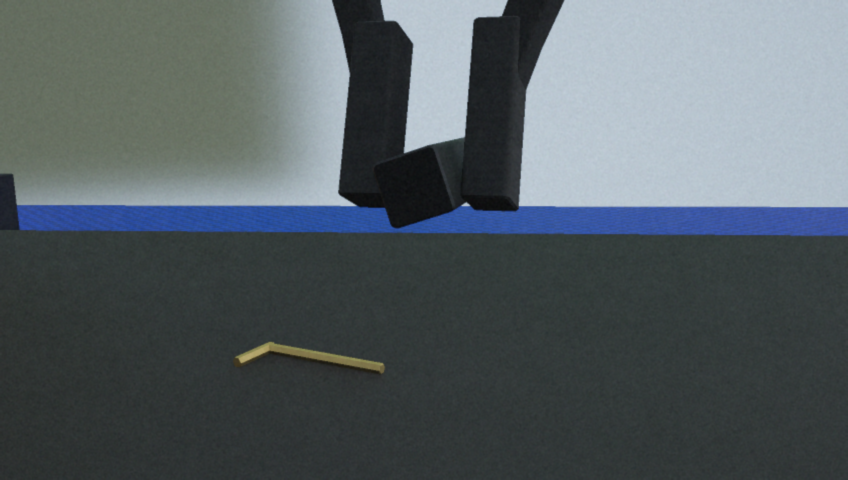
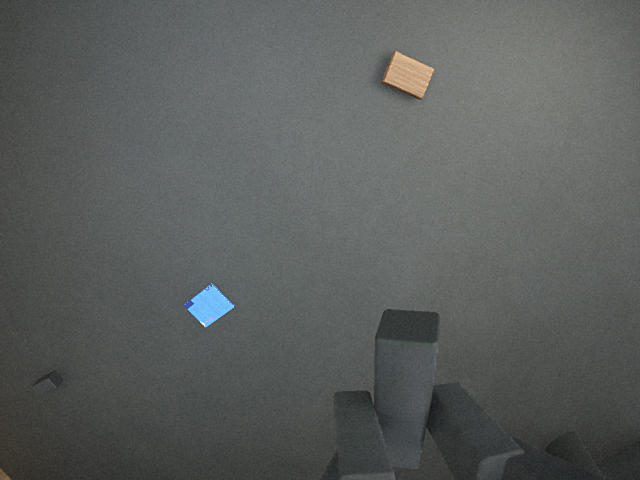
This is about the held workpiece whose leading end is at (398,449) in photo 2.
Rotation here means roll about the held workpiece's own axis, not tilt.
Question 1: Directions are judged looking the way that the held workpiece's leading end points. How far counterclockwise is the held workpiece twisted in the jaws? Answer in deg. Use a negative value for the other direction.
-18
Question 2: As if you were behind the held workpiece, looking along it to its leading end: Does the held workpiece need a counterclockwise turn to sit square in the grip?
Yes
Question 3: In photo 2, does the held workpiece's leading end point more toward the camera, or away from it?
Away
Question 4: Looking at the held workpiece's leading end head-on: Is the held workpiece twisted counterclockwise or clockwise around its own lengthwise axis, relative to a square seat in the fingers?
Counterclockwise
